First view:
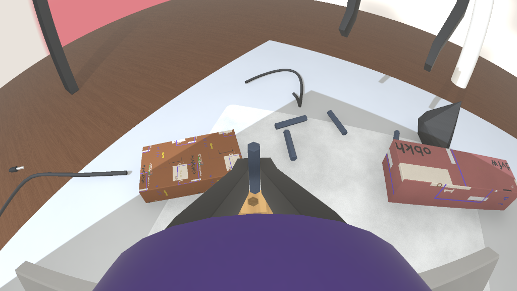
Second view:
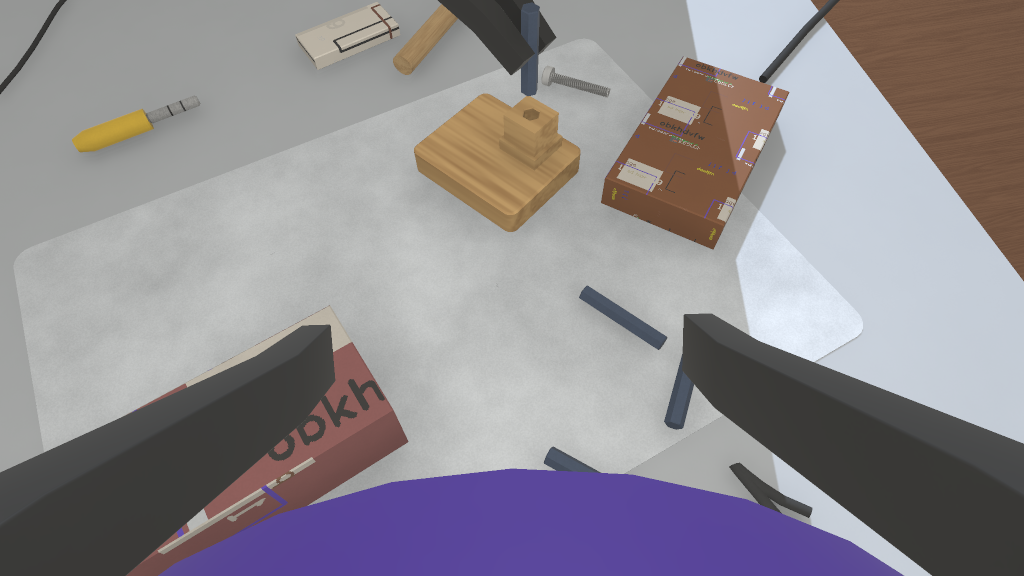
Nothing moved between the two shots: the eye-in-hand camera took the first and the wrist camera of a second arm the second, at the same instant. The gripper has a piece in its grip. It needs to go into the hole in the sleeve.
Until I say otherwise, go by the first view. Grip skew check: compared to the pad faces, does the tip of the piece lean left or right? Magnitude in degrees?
0°
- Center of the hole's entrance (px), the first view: (253, 201)
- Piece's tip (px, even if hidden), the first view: (254, 189)
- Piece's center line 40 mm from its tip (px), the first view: (253, 152)
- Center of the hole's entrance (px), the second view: (531, 113)
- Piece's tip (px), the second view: (529, 91)
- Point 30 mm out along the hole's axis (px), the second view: (532, 65)
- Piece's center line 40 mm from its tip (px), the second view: (530, 18)
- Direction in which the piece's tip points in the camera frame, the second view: [0.01, 0.52, 0.85]
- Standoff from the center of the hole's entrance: 15.6 mm
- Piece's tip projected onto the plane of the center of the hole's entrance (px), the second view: (529, 115)
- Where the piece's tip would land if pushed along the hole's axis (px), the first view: (255, 201)

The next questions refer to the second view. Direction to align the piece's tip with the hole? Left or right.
Right
